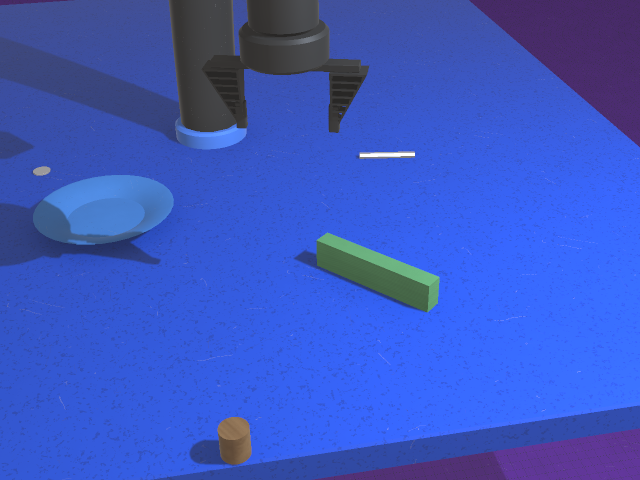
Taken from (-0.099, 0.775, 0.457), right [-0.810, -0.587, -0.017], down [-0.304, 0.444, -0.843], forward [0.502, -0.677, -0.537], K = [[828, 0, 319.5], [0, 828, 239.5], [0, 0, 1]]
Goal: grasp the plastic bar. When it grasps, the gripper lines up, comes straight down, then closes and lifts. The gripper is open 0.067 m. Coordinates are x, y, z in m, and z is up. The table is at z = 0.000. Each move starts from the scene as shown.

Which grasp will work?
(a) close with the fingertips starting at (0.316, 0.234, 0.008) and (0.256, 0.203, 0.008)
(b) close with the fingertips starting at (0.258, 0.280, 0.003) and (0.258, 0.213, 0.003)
(b)

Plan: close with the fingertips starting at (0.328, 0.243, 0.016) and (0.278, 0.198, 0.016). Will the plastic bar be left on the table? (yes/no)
yes

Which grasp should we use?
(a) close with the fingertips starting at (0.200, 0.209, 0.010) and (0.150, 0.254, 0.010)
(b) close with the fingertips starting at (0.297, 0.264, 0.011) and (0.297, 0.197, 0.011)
(b)

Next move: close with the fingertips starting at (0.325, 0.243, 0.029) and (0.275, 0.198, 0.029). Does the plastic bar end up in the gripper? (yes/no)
no

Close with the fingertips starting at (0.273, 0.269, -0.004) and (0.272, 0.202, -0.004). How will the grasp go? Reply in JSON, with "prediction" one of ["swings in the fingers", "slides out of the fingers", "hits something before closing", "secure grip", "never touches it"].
{"prediction": "hits something before closing"}
